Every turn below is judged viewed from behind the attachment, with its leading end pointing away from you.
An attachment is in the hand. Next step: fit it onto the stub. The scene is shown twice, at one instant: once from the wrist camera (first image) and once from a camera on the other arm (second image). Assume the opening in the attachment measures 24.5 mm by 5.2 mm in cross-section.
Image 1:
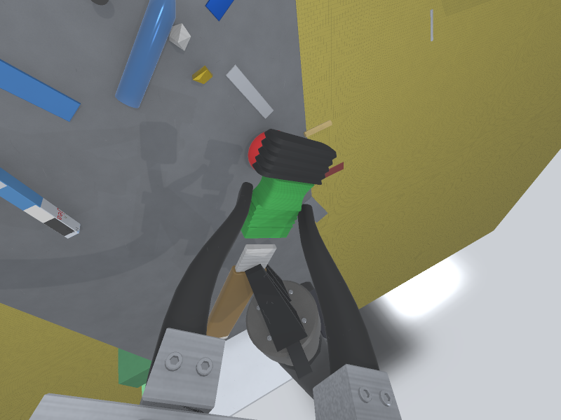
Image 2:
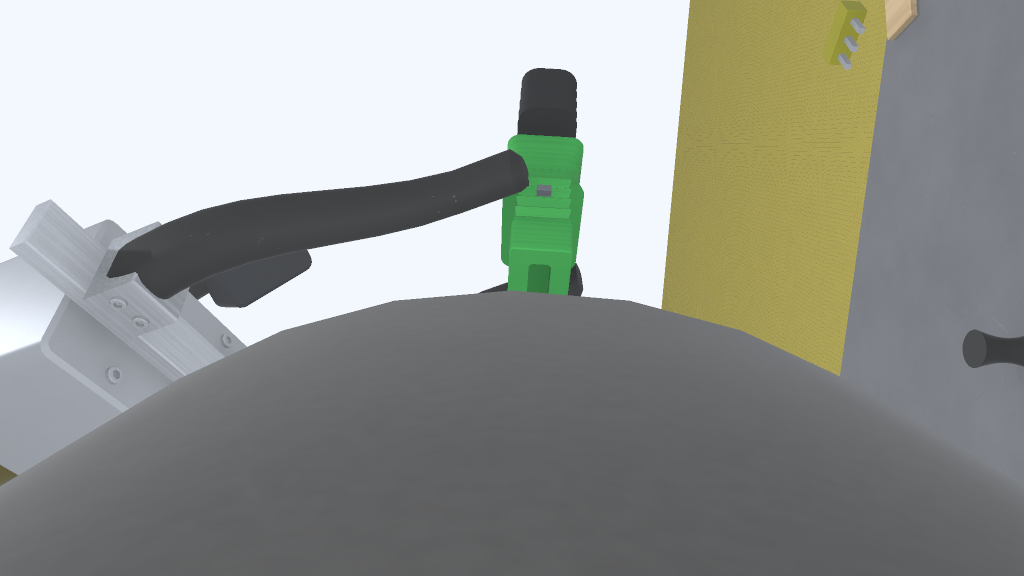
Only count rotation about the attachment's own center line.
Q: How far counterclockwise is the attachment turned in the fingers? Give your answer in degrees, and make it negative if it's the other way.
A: 25
